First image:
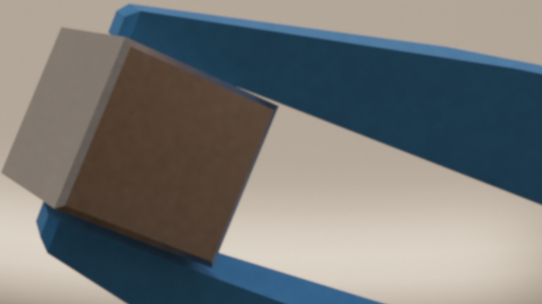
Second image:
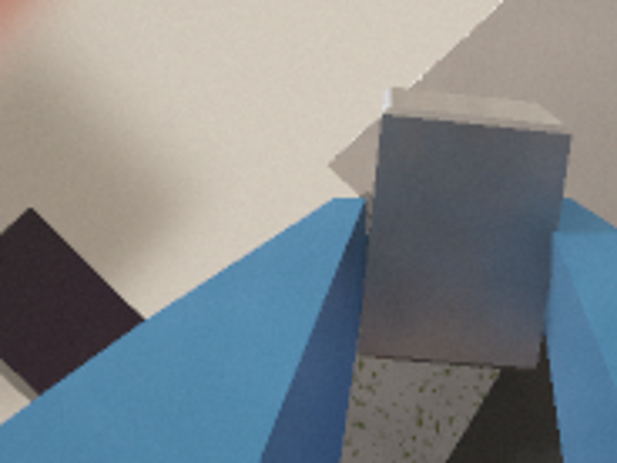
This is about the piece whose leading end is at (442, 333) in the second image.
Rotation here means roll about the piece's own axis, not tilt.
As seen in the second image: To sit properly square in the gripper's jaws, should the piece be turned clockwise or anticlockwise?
Clockwise
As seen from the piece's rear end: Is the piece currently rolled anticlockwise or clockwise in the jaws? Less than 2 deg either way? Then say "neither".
Anticlockwise
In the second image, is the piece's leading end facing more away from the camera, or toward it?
Away
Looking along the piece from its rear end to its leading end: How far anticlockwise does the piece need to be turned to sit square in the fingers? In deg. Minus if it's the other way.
-4
